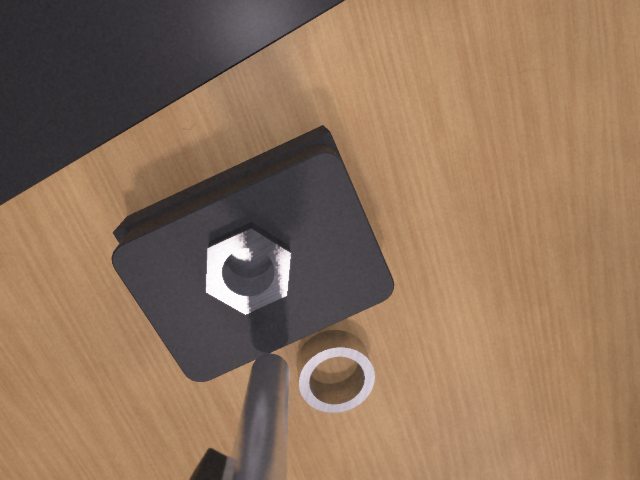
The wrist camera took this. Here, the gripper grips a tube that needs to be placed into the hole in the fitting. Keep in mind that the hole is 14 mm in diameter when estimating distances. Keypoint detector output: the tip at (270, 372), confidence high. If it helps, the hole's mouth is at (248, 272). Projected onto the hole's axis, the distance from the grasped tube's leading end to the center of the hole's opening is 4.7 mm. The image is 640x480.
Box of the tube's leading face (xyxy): [250, 353, 289, 390]
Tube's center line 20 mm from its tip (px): (266, 403)
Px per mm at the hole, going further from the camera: 3.4
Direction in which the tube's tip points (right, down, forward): [-0.06, -0.09, 0.99]
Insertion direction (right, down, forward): [-0.12, -0.32, 0.94]
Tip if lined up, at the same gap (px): (247, 279)
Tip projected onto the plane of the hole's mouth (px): (269, 362)
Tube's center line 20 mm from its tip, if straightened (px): (272, 421)

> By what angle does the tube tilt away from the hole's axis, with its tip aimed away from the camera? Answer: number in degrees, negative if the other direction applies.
14

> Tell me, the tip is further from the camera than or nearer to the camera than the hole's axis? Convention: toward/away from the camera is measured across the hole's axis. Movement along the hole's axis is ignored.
Further

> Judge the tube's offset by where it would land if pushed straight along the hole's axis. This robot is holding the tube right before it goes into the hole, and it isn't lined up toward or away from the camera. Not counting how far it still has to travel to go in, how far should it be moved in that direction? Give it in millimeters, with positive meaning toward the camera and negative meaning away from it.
+28.2 mm
